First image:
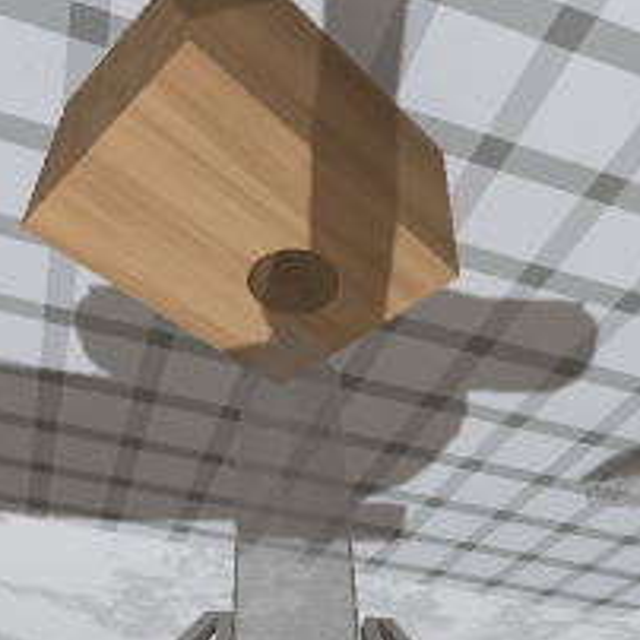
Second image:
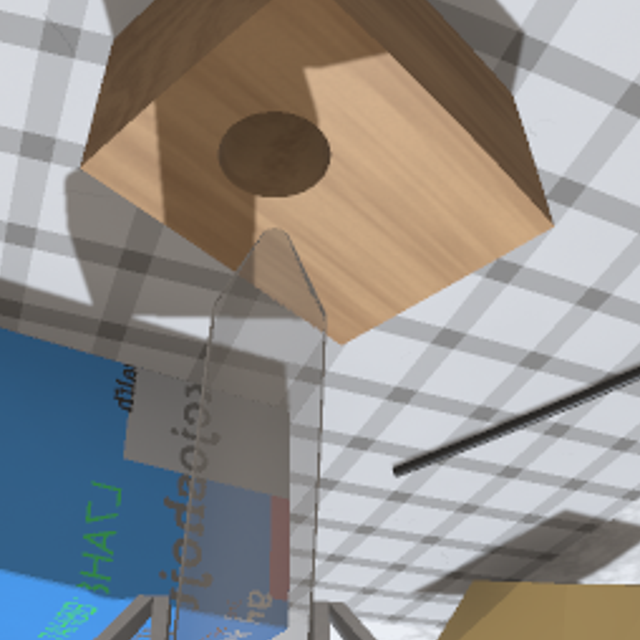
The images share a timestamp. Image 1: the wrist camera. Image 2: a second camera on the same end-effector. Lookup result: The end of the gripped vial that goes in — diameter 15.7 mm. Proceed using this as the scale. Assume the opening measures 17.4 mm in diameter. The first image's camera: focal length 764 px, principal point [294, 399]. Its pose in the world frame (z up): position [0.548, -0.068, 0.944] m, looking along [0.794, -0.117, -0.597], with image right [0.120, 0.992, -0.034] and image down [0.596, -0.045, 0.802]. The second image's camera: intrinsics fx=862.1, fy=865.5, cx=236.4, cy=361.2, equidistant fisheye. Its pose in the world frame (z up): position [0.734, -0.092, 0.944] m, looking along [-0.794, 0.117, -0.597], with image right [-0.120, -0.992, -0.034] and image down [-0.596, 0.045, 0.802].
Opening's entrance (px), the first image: [293, 283]
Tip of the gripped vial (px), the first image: [288, 327]
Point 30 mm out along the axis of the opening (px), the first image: [287, 413]
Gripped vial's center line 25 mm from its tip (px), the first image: [291, 438]
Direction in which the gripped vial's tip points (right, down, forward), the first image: [-0.02, -0.74, 0.67]
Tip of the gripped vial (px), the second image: [275, 236]
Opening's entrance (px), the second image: [274, 156]
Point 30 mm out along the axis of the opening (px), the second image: [273, 304]
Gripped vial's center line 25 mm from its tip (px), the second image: [263, 387]
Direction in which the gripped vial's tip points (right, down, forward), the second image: [0.09, -0.86, 0.51]
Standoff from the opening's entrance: 14.0 mm
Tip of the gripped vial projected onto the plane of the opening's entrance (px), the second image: [275, 173]
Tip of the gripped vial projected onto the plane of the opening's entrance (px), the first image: [291, 270]

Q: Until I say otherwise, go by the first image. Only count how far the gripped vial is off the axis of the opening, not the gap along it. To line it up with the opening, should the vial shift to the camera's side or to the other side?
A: the other side

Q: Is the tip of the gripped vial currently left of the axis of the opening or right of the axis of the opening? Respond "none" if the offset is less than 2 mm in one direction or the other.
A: none

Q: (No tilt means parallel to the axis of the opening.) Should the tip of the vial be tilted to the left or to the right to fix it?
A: The tip should be tilted to the right.

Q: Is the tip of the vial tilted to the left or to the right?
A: The tip is tilted to the left.

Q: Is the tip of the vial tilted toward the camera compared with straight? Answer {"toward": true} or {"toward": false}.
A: {"toward": false}

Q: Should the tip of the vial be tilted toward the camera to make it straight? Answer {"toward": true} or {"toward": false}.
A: {"toward": true}

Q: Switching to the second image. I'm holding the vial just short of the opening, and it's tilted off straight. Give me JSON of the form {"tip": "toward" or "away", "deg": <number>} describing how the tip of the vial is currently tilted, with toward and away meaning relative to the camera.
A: {"tip": "toward", "deg": 6}

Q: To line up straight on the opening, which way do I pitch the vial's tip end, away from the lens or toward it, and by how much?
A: Away from the lens, 6°

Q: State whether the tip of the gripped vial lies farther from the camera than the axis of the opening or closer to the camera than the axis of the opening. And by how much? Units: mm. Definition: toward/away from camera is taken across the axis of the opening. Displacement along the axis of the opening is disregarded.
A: 3.5 mm farther

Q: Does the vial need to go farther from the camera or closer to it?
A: Closer to the camera, by 3.5 mm.
